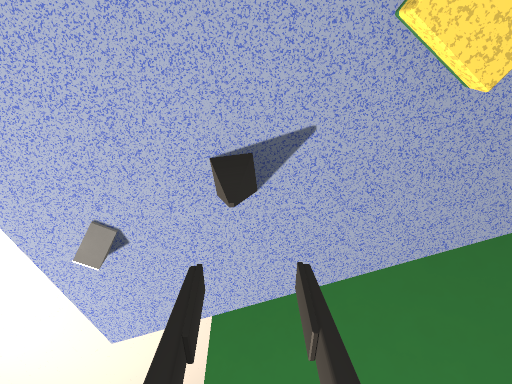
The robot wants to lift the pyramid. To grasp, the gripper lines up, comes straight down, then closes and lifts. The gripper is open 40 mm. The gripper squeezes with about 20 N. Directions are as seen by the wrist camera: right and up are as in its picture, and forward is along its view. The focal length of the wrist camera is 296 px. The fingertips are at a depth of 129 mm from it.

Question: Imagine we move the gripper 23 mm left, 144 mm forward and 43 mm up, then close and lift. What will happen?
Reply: It's held firmly, and lifts cleanly.
